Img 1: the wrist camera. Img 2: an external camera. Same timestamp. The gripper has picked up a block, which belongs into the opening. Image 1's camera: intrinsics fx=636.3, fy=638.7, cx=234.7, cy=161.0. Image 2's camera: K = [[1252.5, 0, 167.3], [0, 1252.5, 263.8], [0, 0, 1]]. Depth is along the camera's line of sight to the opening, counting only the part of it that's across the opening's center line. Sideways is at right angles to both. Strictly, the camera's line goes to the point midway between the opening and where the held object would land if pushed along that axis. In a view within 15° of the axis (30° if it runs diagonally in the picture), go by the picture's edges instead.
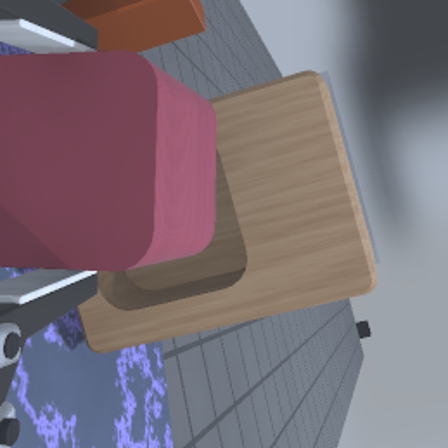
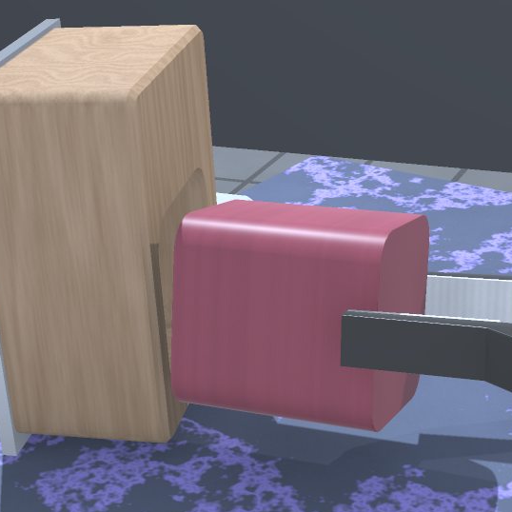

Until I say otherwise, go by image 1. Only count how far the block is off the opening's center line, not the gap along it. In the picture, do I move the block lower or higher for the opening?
Move it lower in the picture.

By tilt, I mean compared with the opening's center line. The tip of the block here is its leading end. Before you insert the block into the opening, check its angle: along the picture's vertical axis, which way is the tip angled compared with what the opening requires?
Down

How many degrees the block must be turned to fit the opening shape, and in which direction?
15° counterclockwise

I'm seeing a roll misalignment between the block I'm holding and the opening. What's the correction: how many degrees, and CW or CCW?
15° CCW

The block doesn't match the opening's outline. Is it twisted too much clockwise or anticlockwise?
clockwise
